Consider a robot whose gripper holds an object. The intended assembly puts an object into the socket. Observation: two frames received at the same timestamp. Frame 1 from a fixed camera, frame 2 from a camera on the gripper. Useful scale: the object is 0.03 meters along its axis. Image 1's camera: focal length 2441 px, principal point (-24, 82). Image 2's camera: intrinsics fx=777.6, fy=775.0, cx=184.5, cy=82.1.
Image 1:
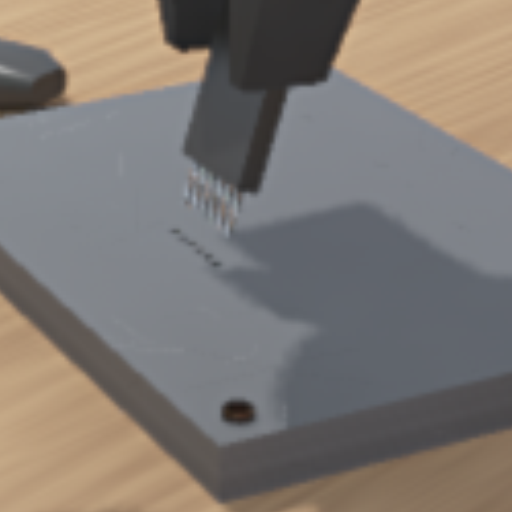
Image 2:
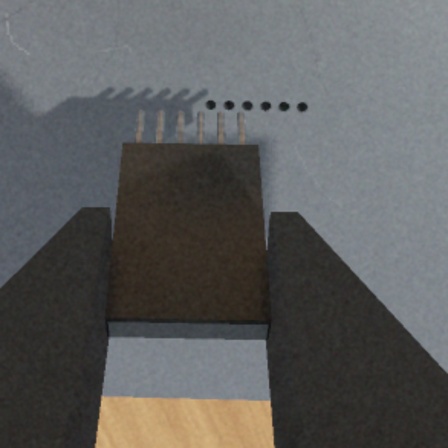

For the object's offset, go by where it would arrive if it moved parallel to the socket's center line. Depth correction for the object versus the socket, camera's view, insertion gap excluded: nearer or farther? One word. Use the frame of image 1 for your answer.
farther
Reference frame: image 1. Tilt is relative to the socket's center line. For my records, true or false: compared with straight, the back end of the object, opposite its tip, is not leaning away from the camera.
False
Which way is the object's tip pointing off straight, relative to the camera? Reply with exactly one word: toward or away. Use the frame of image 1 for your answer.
toward
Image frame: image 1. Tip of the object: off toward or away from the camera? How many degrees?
Toward, 9°
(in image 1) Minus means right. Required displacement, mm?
1.6 mm
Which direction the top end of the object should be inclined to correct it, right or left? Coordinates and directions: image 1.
It should be inclined to the left.
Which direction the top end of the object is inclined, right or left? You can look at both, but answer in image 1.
It is inclined to the right.
